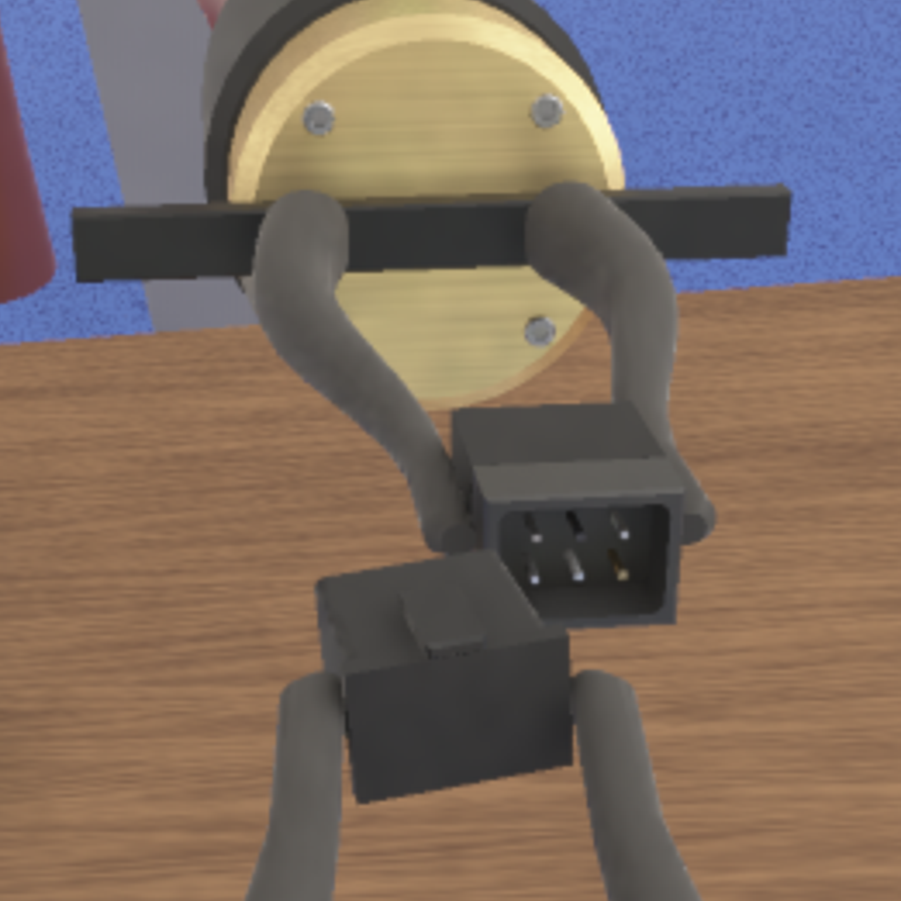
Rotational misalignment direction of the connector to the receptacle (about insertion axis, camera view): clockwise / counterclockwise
counterclockwise

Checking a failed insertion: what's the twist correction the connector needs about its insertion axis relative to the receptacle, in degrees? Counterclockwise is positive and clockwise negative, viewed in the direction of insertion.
-4°

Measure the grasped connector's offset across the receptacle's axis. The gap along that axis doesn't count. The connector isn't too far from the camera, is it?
No, it isn't.

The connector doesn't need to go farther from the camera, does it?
Yes, it does.

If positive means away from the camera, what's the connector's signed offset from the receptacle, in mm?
-9.7 mm

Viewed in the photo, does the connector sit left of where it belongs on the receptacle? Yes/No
Yes

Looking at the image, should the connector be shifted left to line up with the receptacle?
No

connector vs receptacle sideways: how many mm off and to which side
16.0 mm, left

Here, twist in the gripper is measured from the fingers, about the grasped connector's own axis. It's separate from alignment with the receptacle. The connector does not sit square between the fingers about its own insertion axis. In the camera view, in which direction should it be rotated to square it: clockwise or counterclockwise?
Clockwise

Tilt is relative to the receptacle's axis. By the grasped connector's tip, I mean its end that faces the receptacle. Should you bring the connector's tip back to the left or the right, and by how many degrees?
The right, 7°

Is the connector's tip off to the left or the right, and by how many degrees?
The left, 7°
